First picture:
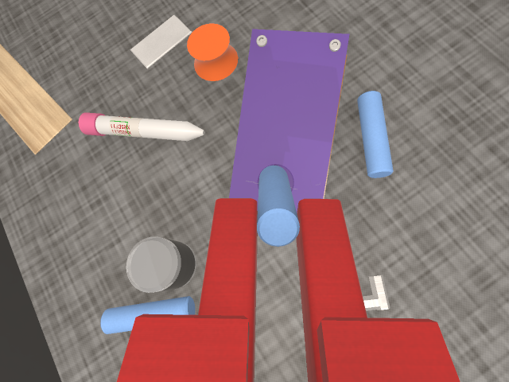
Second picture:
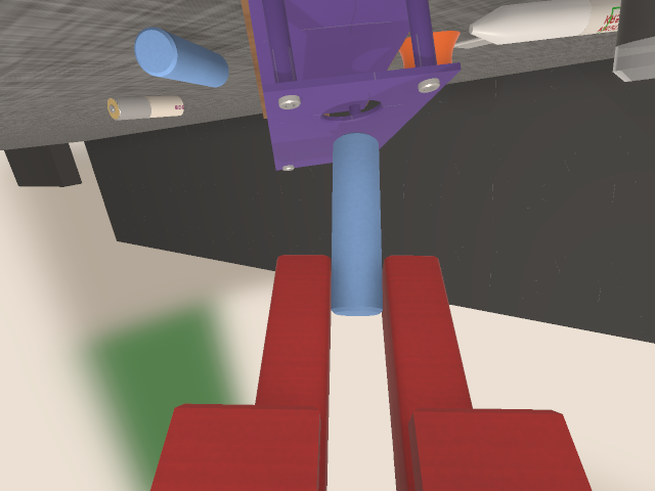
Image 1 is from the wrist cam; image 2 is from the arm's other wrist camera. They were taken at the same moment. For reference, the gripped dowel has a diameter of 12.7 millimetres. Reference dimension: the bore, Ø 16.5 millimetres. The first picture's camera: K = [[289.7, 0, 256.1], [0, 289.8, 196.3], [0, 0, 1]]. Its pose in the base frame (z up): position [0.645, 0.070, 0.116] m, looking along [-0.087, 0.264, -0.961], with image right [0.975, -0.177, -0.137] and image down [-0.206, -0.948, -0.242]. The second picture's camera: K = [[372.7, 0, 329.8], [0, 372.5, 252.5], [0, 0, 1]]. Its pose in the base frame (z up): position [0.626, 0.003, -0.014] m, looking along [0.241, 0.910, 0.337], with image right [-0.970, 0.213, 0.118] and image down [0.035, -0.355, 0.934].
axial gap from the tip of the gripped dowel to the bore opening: 8.1 mm
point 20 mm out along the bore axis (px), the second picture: (363, 185)
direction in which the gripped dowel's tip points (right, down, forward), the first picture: [0.02, -0.38, 0.93]
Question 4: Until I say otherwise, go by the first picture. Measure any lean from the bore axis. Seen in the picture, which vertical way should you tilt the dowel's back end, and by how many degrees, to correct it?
Up, 20°
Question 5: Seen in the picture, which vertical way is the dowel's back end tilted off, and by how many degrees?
Down, 20°
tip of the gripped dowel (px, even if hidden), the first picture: (273, 178)
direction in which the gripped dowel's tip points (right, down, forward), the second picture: [0.01, -0.96, 0.28]
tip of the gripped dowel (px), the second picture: (355, 143)
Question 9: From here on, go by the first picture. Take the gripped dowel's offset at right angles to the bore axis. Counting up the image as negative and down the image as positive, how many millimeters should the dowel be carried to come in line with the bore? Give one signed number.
+1.7 mm
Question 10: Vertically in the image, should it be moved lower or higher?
Lower
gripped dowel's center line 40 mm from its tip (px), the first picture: (277, 218)
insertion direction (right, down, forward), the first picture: [0.19, -0.04, 0.98]
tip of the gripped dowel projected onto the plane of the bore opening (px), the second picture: (351, 114)
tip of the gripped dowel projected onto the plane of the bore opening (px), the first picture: (275, 178)
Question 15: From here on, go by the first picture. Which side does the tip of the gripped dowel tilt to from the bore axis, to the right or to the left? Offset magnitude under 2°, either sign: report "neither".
left
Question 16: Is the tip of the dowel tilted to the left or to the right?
The tip is tilted to the left.
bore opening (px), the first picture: (275, 182)
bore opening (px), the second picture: (351, 112)
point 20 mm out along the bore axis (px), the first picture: (269, 182)
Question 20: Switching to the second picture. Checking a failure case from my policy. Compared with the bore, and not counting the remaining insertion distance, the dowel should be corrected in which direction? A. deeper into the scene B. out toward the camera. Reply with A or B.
B
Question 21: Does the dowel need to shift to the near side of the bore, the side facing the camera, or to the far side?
near
